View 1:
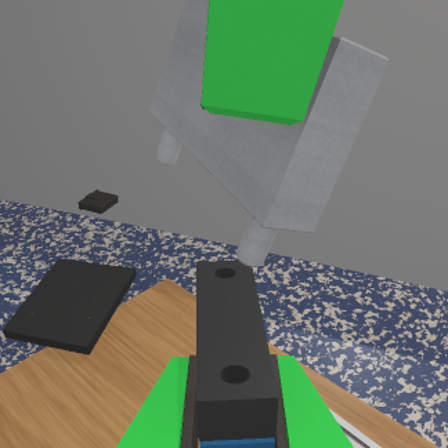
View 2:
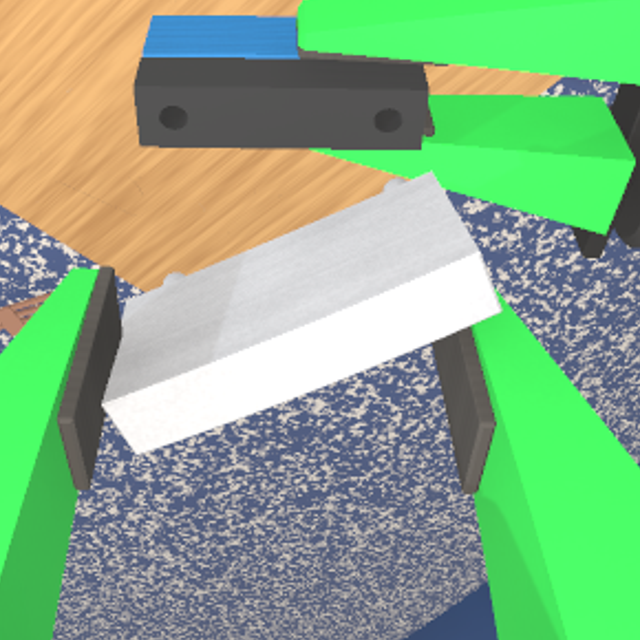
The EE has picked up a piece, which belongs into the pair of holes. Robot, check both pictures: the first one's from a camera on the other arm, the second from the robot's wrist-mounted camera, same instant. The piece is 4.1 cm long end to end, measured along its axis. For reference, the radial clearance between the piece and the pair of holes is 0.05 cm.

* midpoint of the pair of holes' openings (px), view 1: (229, 315)
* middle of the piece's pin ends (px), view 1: (200, 203)
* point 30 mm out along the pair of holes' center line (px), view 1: (227, 194)
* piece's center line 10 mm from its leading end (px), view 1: (215, 160)
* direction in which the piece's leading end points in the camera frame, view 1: [-0.33, 0.82, 0.46]
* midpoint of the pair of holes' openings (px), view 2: (280, 119)
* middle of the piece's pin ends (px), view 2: (284, 238)
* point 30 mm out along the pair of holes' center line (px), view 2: (280, 221)
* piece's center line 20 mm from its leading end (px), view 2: (290, 290)
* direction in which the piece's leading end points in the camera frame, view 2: [-0.06, -0.31, 0.95]
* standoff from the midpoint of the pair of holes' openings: 28.4 mm
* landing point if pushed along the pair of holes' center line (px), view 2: (285, 141)
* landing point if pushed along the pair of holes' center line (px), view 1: (204, 318)
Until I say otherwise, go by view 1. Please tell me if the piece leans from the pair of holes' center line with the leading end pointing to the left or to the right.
left
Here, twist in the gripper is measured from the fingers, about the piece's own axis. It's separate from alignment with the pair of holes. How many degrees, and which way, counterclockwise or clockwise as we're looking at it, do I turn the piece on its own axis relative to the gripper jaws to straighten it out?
25 degrees clockwise
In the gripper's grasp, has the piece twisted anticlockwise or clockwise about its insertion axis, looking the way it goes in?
Anticlockwise
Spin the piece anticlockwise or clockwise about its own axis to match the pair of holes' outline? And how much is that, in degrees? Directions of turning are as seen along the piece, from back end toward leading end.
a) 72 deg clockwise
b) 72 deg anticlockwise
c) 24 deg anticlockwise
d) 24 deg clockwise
d
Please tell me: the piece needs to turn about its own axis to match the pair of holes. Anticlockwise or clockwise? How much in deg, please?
24 deg clockwise
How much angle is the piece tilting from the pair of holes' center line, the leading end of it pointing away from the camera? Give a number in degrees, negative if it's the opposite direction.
2
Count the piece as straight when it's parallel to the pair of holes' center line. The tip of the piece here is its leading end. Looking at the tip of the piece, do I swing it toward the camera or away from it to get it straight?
Toward
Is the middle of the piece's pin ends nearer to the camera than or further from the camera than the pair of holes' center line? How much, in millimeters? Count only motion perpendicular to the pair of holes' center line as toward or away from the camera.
1.0 mm nearer
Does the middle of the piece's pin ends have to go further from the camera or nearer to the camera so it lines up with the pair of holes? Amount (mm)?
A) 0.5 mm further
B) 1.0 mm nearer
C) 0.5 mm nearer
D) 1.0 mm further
D
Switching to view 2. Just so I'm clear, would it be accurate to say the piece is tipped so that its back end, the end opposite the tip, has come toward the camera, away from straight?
Yes
